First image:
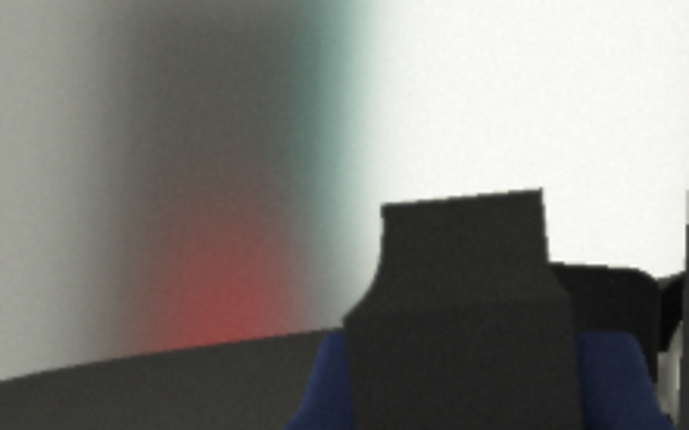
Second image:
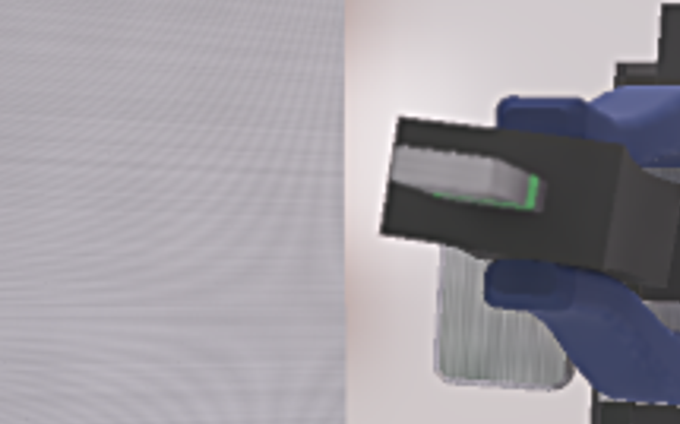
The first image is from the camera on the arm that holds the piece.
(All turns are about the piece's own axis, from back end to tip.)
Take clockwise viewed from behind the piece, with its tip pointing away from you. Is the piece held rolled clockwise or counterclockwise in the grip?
Counterclockwise
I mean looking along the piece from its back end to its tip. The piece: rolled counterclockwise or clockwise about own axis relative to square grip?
Counterclockwise
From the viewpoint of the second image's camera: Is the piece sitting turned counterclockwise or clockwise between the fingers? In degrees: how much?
Clockwise, 6°
